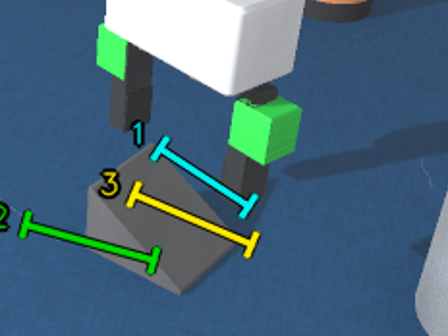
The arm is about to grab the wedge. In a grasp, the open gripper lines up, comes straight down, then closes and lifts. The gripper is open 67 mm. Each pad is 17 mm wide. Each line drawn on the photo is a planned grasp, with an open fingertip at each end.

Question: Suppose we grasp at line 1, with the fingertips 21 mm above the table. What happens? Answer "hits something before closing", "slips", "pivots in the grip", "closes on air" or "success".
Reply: closes on air
